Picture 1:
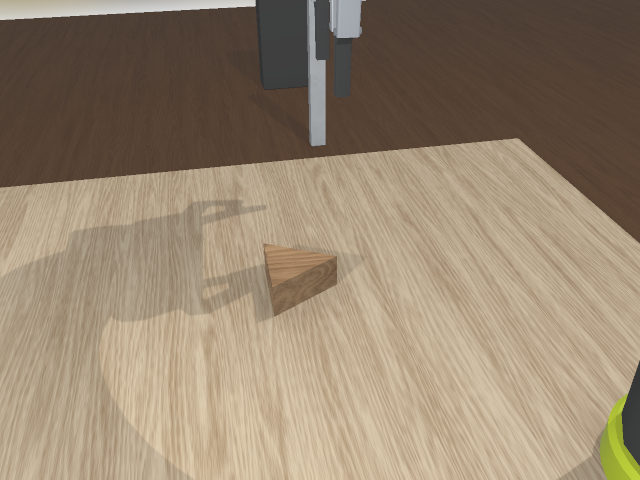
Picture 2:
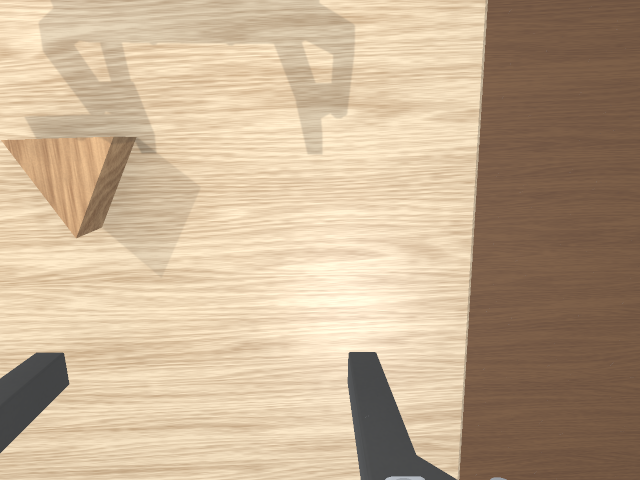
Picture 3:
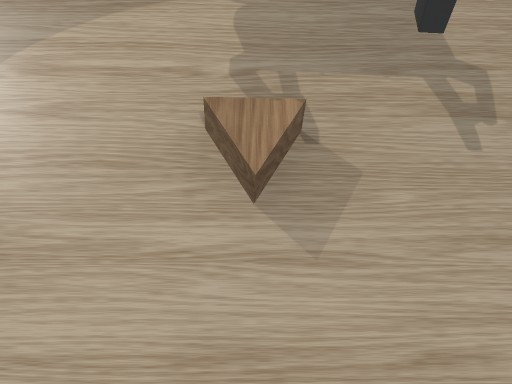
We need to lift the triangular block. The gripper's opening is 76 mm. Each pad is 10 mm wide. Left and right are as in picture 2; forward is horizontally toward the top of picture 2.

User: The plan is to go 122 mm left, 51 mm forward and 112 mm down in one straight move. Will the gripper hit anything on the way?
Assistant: Yes.
